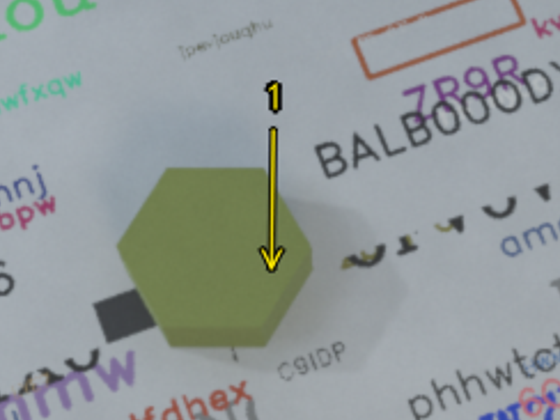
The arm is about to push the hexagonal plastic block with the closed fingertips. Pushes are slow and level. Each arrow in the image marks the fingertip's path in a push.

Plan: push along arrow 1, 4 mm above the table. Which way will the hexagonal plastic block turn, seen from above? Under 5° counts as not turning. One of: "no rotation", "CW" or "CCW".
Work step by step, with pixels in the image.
The push goes from (273, 129) to (271, 268).
In the image, it goes mostly down.
The center of mass is at (216, 258). Projected to the push's height, it's at (218, 265).
The push's line passes right of the center of mass.
Pushing down, right of the center of mass, turns it clockwise.
Answer: CW
